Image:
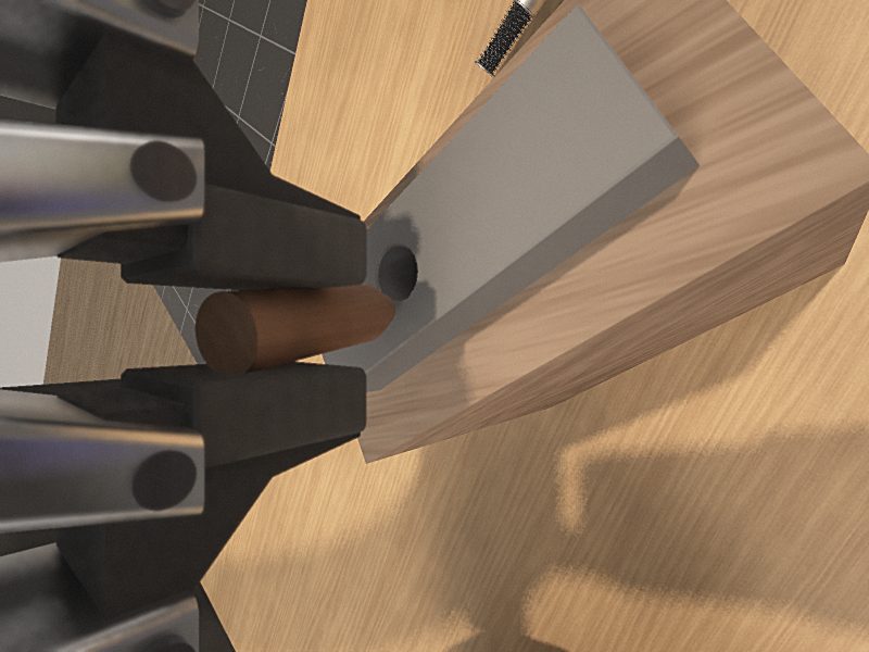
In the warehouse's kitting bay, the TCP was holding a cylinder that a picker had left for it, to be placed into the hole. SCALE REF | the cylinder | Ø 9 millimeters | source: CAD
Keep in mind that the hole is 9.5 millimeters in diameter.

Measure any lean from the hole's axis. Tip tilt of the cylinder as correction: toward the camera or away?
As correction, the tip should be tilted 16° toward the camera.

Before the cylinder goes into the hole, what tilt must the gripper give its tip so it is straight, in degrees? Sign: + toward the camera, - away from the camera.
+16°

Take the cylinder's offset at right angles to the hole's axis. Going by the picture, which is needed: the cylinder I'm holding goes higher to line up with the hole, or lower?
higher

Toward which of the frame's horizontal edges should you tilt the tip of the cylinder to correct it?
Toward the bottom edge

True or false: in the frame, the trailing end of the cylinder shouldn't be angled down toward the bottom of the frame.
True

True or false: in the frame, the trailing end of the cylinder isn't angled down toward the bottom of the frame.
False
